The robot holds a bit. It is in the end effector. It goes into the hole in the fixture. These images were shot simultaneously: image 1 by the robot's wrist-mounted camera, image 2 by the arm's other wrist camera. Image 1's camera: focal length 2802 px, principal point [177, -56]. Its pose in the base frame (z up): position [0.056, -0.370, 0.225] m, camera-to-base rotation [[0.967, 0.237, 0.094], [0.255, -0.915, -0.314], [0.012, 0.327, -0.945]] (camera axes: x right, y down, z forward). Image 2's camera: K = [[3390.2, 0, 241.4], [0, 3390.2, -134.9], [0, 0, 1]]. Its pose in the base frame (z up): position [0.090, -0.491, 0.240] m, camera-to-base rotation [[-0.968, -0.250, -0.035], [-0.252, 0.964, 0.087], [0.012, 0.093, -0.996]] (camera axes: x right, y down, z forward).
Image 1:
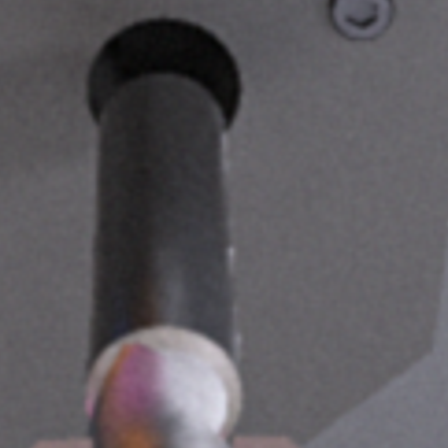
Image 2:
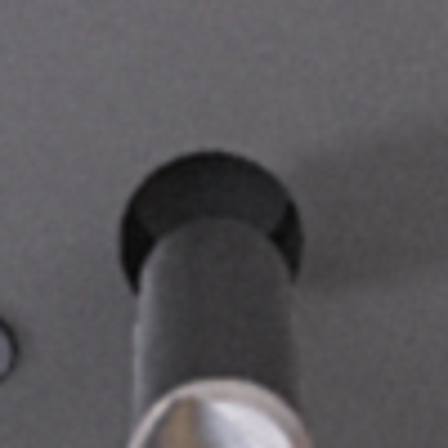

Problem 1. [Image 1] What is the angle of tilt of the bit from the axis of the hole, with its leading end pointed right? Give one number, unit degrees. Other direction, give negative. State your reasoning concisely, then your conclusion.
Leading end at [161, 127]
30 mm back along its center line: [163, 312]
If it were straight, that would be at [164, 312]
The difference has a component of 1.1 px left
At about 15.83 px/mm, that's 1.1 / 15.83 = 0.1 mm
Its back end leans asin(0.1 / 30) = 0° that way
Answer: 0
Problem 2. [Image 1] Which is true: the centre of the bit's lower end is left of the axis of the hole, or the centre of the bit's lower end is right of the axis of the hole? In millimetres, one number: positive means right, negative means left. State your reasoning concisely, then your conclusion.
Leading end at [161, 127], hole at [164, 90]
Gap along the axis ≈ 9.7 mm
Pushed straight in, it lands at [160, 78]
Its miss has a component of 3.4 px left
Scale that way ≈ 13.05 px/mm
Offset = 3.4 / 13.05 = 0.3 mm
Answer: -0.3
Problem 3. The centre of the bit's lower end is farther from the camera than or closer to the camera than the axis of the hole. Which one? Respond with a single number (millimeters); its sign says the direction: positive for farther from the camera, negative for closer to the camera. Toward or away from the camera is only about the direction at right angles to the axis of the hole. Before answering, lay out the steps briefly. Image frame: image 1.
Leading end at [161, 127], hole at [164, 90]
Gap along the axis ≈ 9.7 mm
Pushed straight in, it lands at [160, 78]
Its miss has a component of 11.6 px closer to the camera
Scale that way ≈ 12.12 px/mm
Offset = 11.6 / 12.12 = 1.0 mm
Answer: -1.0
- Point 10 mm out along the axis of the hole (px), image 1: [165, 141]
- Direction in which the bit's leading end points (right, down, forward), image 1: [-0.01, -0.33, 0.94]
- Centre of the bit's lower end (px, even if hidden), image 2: [215, 289]
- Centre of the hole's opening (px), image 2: [210, 242]
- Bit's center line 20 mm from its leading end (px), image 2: [218, 368]
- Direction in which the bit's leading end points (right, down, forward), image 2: [-0.01, -0.09, 1.00]
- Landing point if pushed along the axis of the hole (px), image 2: [215, 256]
